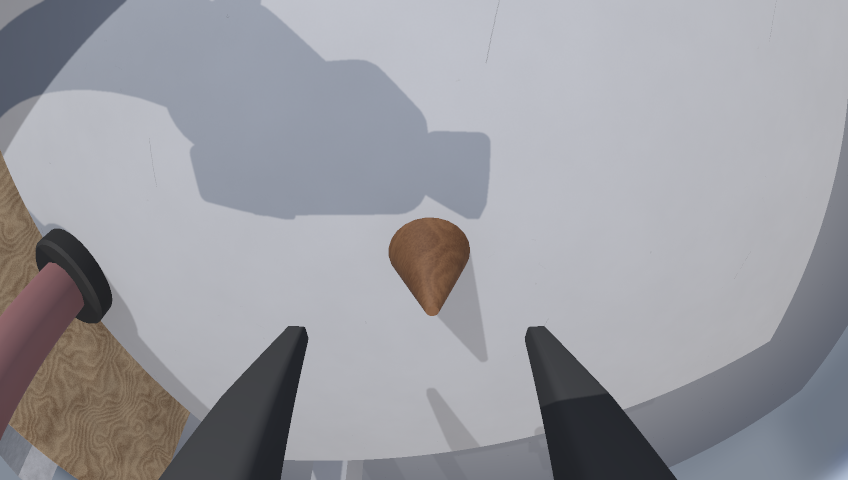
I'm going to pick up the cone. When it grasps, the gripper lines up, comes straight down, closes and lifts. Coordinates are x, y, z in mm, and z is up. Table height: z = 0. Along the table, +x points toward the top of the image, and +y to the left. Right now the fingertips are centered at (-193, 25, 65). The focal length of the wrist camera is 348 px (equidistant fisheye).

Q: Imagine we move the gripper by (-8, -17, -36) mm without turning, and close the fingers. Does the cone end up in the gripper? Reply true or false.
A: true

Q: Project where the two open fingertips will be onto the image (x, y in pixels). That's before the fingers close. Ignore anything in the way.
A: (361, 288) and (538, 287)

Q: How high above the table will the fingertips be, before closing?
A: 29 mm
